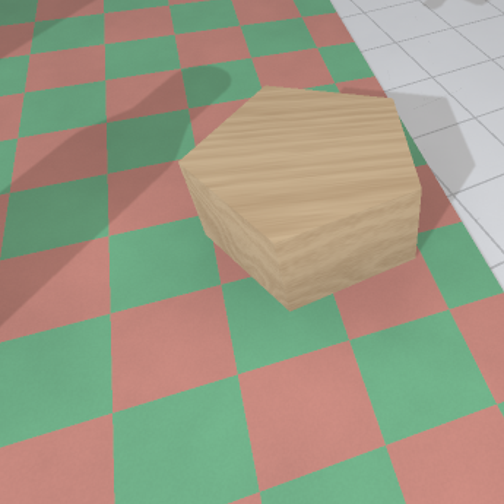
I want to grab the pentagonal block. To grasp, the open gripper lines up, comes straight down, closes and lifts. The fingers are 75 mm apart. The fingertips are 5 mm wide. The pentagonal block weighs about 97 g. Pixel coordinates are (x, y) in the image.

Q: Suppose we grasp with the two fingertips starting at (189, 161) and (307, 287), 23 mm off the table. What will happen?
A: It's held firmly, and lifts cleanly.
